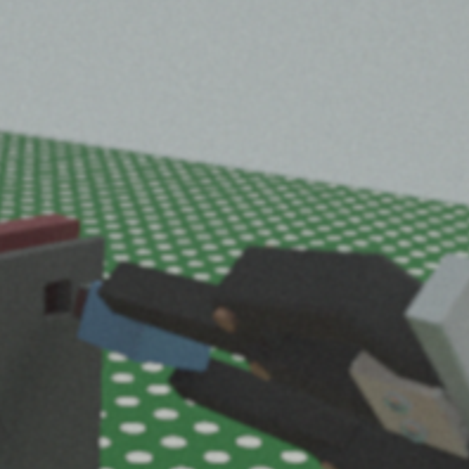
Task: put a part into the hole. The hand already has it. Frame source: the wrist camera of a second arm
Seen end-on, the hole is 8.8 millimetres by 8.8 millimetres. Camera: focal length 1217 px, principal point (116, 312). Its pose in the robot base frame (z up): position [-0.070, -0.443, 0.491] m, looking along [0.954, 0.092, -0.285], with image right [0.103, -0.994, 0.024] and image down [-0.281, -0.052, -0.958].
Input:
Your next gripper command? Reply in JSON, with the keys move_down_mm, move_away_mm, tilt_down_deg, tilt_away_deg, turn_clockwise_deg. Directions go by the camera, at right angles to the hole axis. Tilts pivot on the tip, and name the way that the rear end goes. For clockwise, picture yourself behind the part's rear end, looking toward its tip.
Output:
{"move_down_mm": 1.4, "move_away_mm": -3.9, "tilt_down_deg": -2, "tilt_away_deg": 4, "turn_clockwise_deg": -17}
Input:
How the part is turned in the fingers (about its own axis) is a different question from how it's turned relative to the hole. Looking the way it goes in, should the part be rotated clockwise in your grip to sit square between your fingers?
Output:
Yes
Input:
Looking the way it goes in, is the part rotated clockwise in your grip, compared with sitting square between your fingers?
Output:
No
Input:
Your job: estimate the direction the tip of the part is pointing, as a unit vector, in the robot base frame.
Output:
[0.70, 0.72, 0.01]
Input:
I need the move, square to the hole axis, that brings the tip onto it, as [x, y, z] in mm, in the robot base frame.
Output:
[-3.2, 2.7, 0.3]
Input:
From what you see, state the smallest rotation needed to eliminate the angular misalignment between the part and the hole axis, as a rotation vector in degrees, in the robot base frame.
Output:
[-1, 0, 4]
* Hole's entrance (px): (58, 299)
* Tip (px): (88, 302)
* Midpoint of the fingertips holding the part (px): (152, 332)
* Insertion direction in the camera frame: [-0.69, -0.22, 0.69]
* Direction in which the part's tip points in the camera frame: [-0.64, -0.25, 0.73]
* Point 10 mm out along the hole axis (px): (86, 308)
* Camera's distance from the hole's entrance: 29.2 cm
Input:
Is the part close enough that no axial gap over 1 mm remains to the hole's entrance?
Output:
No
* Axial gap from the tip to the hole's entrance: 6 mm
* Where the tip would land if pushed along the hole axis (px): (71, 297)
